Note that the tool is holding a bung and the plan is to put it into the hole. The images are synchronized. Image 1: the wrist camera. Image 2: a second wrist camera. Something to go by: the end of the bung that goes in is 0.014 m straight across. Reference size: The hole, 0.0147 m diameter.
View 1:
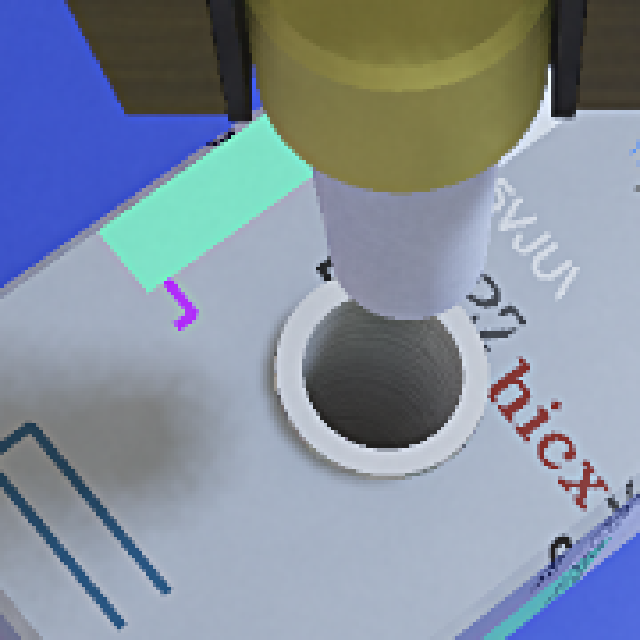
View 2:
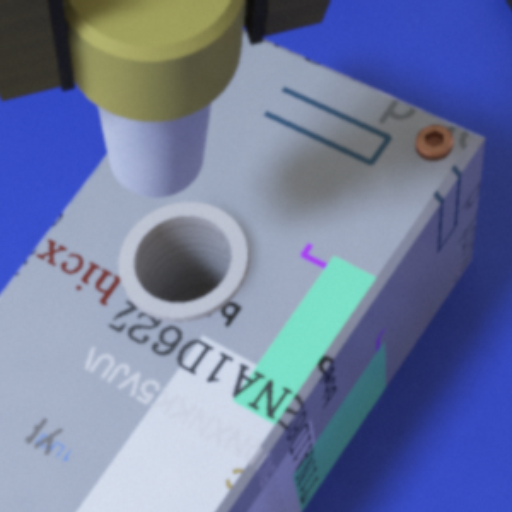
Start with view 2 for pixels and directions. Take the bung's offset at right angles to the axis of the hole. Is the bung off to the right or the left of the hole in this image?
The right
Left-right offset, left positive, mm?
-0.9 mm
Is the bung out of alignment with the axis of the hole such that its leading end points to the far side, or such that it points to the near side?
Far side
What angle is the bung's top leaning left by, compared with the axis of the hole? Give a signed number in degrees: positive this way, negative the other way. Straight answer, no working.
-8
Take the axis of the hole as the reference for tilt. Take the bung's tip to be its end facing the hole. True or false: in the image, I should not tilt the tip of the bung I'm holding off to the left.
True
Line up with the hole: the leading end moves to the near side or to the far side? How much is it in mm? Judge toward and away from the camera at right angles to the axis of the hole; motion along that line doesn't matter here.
0.0 mm
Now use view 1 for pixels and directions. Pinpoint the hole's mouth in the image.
[383, 371]
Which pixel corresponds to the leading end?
[408, 250]
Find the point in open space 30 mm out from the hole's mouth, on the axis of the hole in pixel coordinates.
[428, 222]
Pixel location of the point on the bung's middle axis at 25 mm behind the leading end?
[400, 41]
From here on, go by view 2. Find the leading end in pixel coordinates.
[156, 155]
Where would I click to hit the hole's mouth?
[182, 258]
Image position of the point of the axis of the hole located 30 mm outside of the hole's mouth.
[142, 134]
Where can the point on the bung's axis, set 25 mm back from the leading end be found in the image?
[152, 29]
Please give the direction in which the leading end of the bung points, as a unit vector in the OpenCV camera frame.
[-0.01, 0.25, 0.97]
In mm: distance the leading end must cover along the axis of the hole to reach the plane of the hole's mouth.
25.1 mm
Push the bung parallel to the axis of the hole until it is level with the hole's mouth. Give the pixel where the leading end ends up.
[188, 256]
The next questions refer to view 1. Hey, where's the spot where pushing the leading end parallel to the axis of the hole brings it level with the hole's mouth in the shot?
[373, 371]
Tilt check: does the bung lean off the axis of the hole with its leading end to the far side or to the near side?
Near side
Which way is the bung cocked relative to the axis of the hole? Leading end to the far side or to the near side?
Near side
